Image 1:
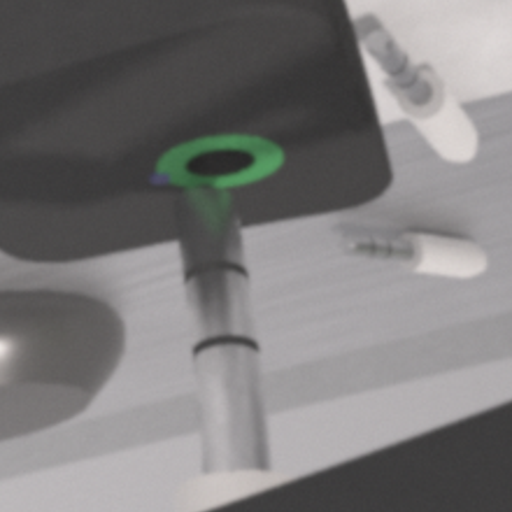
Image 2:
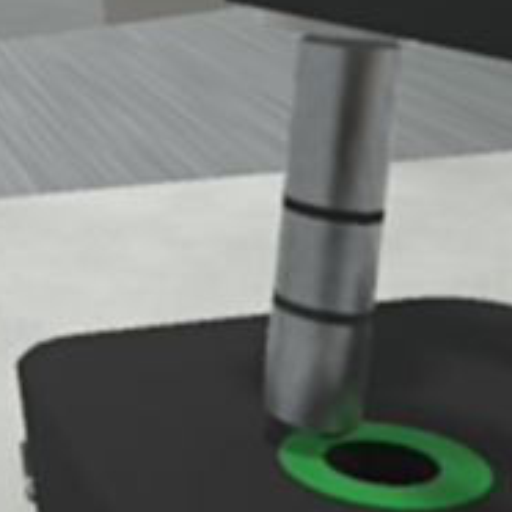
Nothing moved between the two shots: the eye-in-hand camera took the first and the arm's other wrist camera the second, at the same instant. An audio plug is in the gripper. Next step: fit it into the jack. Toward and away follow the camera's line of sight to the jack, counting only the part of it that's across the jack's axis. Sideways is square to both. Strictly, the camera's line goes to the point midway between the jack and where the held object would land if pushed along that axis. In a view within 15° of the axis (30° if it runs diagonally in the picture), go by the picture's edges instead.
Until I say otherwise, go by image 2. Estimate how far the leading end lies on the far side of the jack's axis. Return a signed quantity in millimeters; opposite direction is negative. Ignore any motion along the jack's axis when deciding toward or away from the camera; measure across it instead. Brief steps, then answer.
Image 2: leading end at [308, 424], jack at [380, 462]
Image 1: leading end at [202, 196], jack at [220, 162]
Let g be the gap along the axis, d the offset away from image 2's camera, and s the offset to the right in image 2
s ≈ -4.2 mm
In image 2 it looks 2.2 mm out along the axis: 0.9 g + 0.44 d + 0.01 s = 2.2
In image 1 it looks -2.4 mm across the axis (right is positive): -0.98 d + 0.2 s = -2.4
Solving: g = 1.7 mm, d = 1.6 mm
=> 1.6

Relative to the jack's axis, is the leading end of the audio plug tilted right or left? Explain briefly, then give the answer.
Leading end at [308, 424]
20 mm back along its center line: [336, 165]
If it were straight, that would be at [274, 164]
The difference has a component of 61.6 px right
At about 15.9 px/mm, that's 61.6 / 15.9 = 3.9 mm
Its back end leans asin(3.9 / 20) = 11° that way, so its leading end points left
=> left

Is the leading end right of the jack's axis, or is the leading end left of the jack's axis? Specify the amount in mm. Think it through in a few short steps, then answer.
Leading end at [308, 424], jack at [380, 462]
Gap along the axis ≈ 1.7 mm
Pushed straight in, it lands at [311, 446]
Its miss has a component of 67.4 px left
Scale that way ≈ 16.23 px/mm
Offset = 67.4 / 16.23 = 4.2 mm
=> left, 4.2 mm
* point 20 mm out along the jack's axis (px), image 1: [253, 368]
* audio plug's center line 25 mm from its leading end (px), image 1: [234, 437]
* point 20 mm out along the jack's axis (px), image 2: [345, 192]
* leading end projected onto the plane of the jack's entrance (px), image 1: [199, 180]

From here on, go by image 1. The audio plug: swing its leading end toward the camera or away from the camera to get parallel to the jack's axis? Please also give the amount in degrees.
toward, 11°

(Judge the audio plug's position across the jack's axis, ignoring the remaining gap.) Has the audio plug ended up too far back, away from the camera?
Yes

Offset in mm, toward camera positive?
-3.8 mm
